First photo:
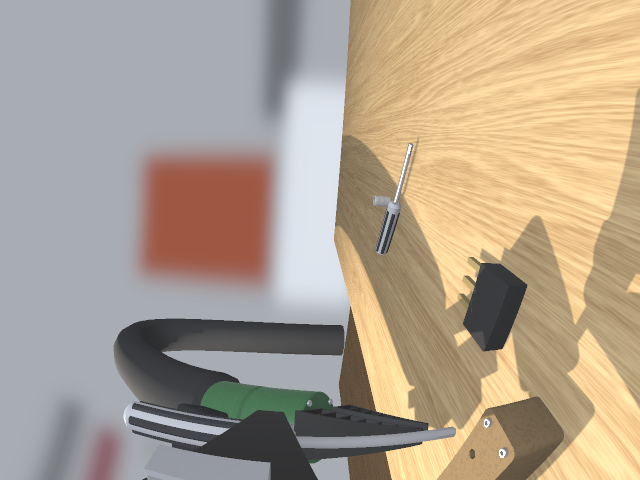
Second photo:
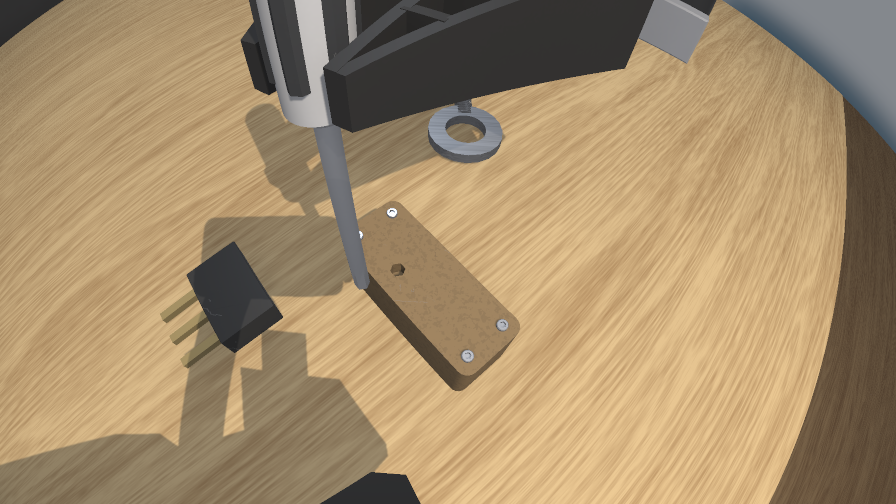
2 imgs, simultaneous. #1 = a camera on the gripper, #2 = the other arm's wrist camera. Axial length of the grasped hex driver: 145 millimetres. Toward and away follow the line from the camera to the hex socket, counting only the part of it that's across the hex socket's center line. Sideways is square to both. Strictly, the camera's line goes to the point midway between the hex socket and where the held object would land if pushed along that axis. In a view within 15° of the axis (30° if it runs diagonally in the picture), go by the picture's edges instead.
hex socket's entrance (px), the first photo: (472, 454)
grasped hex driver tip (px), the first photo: (454, 431)
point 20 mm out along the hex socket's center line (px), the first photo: (431, 462)
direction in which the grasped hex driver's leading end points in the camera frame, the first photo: [1.00, 0.06, 0.04]
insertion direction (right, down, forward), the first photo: [1.00, 0.06, 0.04]
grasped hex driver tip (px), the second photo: (362, 283)
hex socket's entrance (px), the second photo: (397, 269)
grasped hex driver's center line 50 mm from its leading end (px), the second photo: (338, 183)
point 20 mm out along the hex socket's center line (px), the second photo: (395, 238)
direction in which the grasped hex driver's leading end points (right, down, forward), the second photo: [-0.08, 0.50, 0.86]
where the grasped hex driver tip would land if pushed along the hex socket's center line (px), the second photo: (364, 289)
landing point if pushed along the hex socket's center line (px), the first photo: (463, 429)

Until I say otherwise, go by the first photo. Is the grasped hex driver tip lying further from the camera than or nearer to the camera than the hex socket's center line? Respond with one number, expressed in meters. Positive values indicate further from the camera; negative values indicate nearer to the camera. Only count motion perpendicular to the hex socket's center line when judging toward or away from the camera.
0.005
